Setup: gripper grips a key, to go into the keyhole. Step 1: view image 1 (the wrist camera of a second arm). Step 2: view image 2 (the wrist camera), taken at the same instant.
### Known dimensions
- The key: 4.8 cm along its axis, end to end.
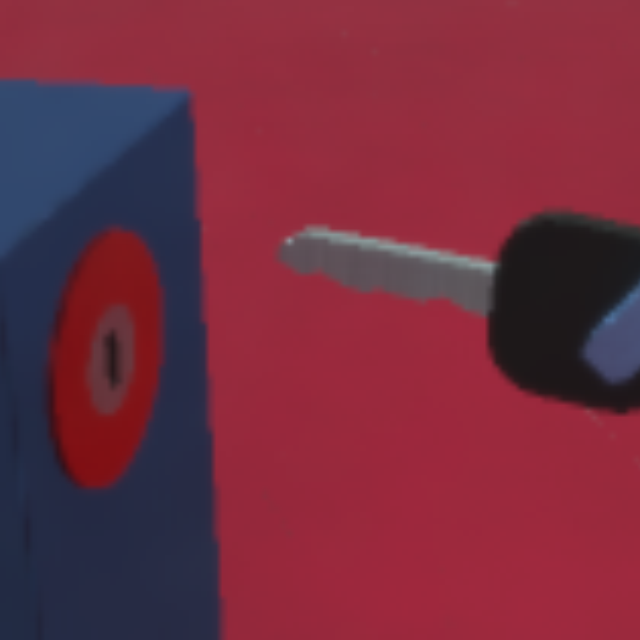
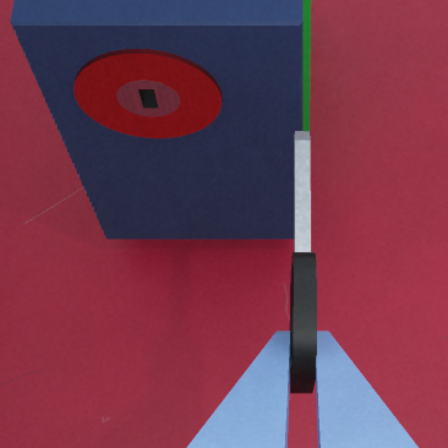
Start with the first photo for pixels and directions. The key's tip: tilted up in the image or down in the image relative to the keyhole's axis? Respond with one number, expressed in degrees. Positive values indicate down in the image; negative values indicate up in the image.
-4
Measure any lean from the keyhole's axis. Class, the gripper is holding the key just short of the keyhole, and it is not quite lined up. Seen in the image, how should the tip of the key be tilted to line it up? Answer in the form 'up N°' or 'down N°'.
down 4°
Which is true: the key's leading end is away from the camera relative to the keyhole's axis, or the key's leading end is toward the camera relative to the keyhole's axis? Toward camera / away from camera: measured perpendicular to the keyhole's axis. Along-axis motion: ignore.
away
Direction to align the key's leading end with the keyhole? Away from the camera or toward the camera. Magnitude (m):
toward, 0.0258 m
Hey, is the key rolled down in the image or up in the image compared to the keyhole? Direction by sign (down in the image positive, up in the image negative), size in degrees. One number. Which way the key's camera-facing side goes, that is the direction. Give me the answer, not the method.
-2
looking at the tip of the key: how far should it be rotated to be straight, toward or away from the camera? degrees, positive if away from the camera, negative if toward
+2°
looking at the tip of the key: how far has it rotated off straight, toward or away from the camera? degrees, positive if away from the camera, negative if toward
-2°
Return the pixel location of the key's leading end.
(281, 249)
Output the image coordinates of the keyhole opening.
(112, 360)
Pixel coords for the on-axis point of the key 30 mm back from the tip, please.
(531, 299)
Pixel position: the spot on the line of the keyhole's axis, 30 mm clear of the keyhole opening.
(384, 396)
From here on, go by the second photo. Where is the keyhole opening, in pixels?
(148, 98)
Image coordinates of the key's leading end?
(302, 133)
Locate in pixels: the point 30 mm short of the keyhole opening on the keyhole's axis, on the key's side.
(135, 238)
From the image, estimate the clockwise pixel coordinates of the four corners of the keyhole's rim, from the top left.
(138, 89), (153, 89), (158, 108), (143, 108)
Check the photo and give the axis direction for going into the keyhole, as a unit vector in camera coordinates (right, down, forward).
[0.00, -0.89, 0.46]
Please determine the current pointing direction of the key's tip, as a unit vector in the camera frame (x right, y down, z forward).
[0.00, -0.92, 0.39]
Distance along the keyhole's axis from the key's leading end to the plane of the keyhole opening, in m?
0.0089 m
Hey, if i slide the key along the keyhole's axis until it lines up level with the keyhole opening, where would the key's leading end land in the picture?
(302, 94)
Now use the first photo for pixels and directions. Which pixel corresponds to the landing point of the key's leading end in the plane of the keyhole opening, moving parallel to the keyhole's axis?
(210, 242)
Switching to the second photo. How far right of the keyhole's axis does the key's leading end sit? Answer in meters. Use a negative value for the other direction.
0.0292
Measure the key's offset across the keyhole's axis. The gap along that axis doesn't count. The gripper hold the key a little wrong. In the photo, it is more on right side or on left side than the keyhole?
Right side
